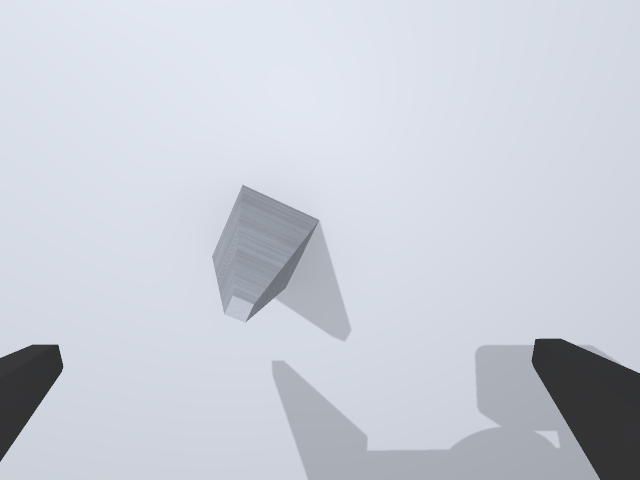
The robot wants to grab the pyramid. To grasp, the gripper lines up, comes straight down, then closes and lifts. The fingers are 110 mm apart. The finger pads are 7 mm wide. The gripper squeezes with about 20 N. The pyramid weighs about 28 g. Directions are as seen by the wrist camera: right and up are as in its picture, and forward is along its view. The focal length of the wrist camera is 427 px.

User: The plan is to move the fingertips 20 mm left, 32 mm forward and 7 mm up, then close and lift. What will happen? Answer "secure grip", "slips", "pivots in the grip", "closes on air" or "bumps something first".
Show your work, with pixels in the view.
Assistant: Open fingertips: (59, 304) and (416, 300)
Their height above the table: 53 mm
Way in: clear.
The fingers overlap it by 10 mm from their tips.
Width at the pads: 12 mm
Once gripped, the pads press on it about 20° from head-on.
Weight: about 28 g
Center of mass: (259, 254), 3 mm horizontally from the middle of where it's gripped
The pads can hold that.
Answer: secure grip

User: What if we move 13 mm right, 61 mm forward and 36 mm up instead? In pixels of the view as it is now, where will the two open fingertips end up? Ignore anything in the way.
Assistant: (193, 215) and (485, 212)

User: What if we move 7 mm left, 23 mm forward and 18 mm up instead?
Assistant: (85, 271) and (470, 266)

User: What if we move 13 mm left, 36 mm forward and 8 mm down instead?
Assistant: (88, 351) and (435, 347)

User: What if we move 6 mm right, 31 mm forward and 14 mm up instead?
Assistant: (142, 281) and (501, 277)

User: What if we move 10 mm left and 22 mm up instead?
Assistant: (16, 261) and (488, 256)

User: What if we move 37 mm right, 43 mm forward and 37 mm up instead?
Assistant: (250, 210) and (581, 206)
